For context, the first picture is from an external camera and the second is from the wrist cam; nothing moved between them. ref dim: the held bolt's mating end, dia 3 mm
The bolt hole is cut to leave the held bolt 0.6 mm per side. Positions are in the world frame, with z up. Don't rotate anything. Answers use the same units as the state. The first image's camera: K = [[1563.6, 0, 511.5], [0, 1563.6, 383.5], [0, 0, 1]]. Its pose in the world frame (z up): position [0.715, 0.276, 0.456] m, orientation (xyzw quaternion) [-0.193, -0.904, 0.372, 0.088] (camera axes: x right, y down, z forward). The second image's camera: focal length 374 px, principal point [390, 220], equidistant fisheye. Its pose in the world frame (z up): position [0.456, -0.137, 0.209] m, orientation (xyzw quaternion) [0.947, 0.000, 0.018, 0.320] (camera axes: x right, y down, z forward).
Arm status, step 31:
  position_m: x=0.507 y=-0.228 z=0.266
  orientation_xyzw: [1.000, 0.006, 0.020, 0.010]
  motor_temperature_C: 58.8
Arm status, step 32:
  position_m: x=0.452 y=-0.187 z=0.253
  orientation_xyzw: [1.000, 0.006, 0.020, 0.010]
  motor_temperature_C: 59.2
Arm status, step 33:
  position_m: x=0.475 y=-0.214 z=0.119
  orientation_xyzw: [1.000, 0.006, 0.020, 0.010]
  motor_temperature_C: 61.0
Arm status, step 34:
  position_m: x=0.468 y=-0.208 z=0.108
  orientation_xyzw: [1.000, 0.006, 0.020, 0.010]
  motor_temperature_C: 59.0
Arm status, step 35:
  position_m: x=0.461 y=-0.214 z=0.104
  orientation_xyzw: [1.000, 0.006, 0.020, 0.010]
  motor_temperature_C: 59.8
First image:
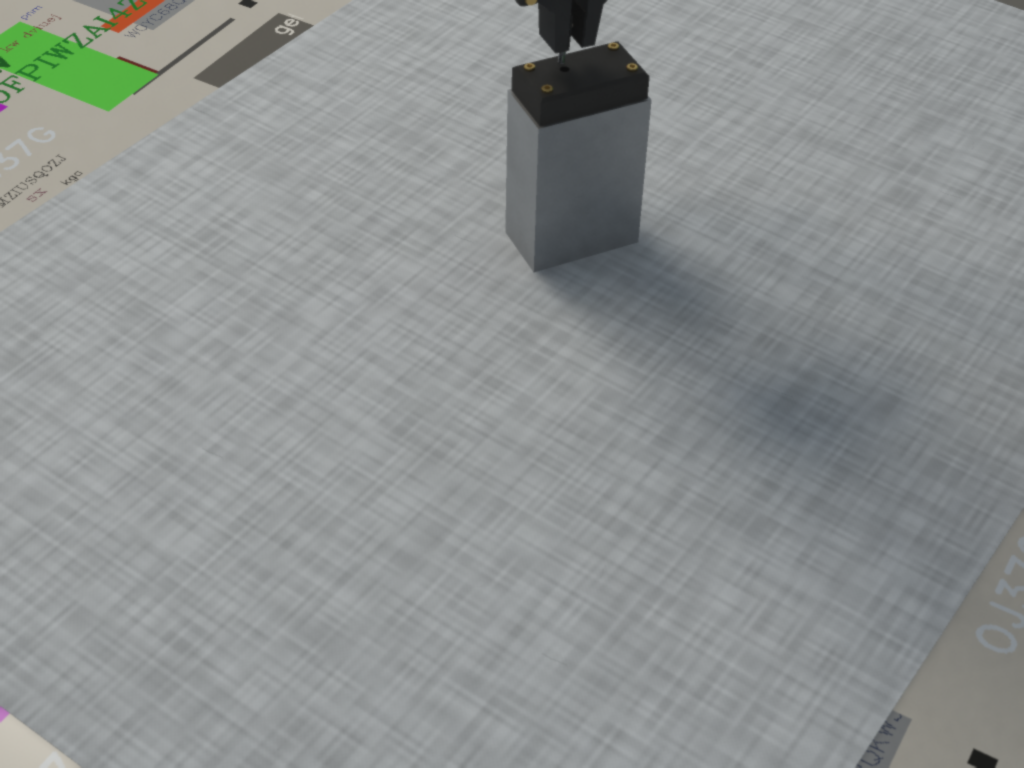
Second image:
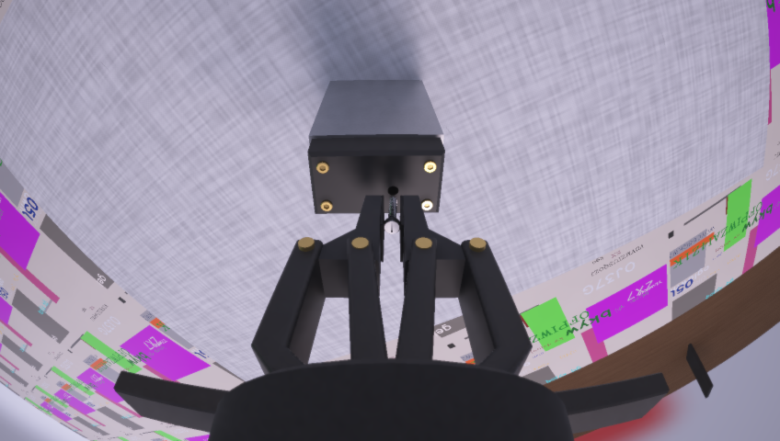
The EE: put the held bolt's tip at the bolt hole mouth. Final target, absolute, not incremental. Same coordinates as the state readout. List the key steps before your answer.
Now at x=0.461 y=-0.214 z=0.104
Move by x=0.000 y=0.003 z=-0.001
x: 0.461 + 0.000 = 0.461
y: -0.214 + 0.003 = -0.211
z: 0.104 - 0.001 = 0.103
Answer: x=0.461 y=-0.211 z=0.103
